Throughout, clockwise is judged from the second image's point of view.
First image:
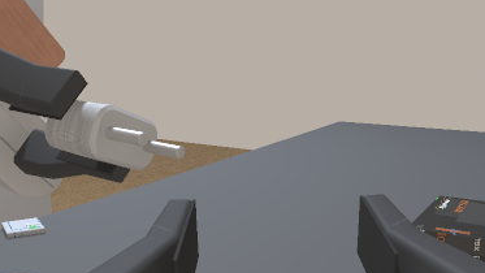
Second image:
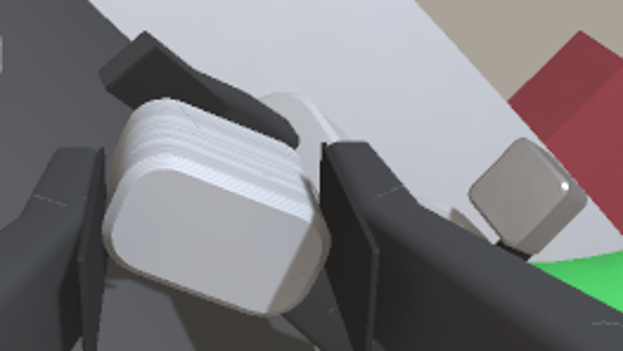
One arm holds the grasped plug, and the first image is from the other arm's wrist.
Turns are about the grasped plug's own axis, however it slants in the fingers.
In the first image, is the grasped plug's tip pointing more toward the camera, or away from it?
Toward
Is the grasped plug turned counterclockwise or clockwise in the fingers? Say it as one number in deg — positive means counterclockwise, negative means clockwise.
-24
